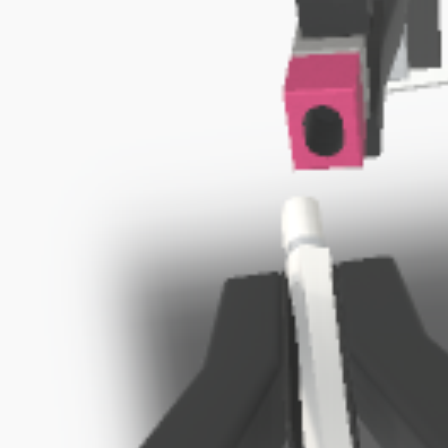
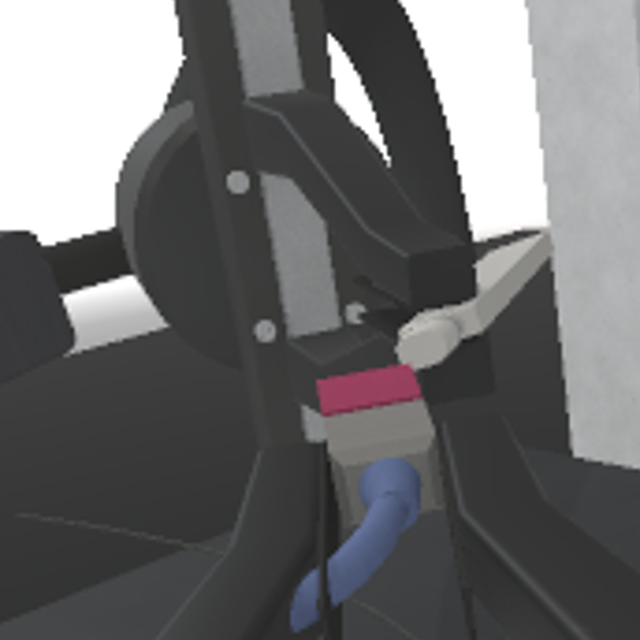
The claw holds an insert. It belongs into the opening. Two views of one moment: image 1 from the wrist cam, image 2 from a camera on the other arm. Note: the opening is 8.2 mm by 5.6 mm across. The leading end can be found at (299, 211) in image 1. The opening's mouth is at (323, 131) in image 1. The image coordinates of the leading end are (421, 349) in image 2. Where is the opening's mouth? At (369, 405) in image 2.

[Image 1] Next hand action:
Tilt the insert's rear end 13° to the left and 20° toward the viewer, pivoting on its leading end. Roll it 15° anticlockwise, as seen from its rear end. Move the insert 2 mm to the right and 9 mm toward the viewer. Then slide it straight in.

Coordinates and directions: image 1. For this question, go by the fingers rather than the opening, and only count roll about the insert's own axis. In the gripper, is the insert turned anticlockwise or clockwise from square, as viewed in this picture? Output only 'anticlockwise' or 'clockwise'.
clockwise

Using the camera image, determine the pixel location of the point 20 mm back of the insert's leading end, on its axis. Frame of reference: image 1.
(315, 336)

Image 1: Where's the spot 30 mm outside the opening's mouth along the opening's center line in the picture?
(305, 259)

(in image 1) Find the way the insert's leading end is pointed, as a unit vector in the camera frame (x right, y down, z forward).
[-0.12, -0.88, 0.47]

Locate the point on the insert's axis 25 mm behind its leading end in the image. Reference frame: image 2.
(463, 308)

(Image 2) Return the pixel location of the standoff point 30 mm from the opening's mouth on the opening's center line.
(349, 329)

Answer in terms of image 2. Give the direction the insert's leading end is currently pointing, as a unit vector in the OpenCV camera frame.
[-0.26, 0.38, -0.89]

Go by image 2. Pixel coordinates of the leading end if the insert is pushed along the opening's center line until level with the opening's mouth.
(428, 367)

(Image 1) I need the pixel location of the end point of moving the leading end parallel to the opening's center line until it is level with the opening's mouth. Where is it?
(303, 185)
